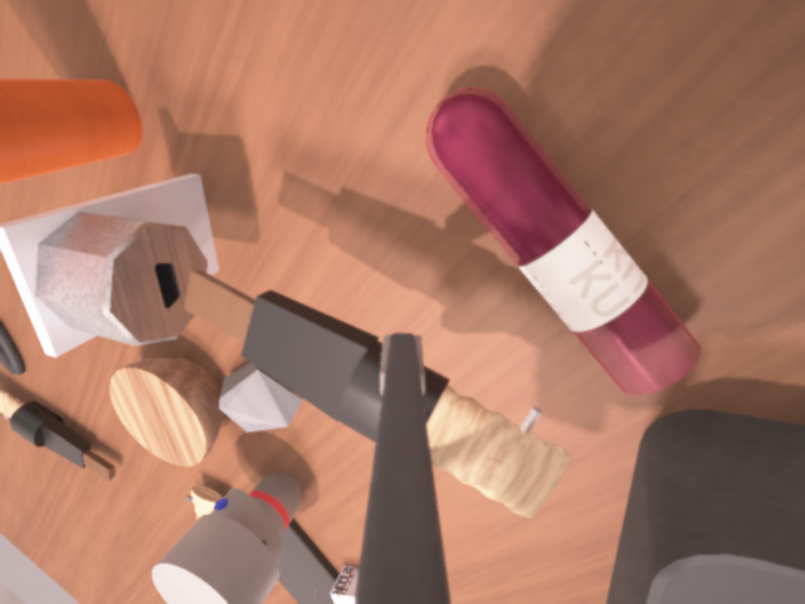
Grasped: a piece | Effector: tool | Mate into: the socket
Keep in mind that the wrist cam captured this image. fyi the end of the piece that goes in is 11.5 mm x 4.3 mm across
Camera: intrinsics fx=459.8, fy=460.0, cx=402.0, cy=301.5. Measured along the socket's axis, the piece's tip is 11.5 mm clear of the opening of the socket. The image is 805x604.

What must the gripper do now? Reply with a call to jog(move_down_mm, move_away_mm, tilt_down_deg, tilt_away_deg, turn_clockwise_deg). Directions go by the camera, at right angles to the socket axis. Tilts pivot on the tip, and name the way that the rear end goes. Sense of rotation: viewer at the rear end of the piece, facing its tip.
jog(0.4, 3.4, -16, -10, -9)

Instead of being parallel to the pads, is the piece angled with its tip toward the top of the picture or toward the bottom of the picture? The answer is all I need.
up
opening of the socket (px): (168, 283)
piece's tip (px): (193, 287)
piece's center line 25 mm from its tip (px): (276, 334)
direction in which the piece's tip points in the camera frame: [-0.87, -0.45, 0.17]
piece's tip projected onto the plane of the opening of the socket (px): (158, 280)
